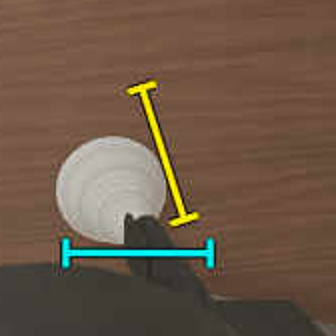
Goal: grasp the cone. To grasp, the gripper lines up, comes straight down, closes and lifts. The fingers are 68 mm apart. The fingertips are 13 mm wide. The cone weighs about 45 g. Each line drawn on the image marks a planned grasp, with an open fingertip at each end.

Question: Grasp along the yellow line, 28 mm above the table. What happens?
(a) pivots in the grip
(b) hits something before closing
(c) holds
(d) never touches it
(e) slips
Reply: d
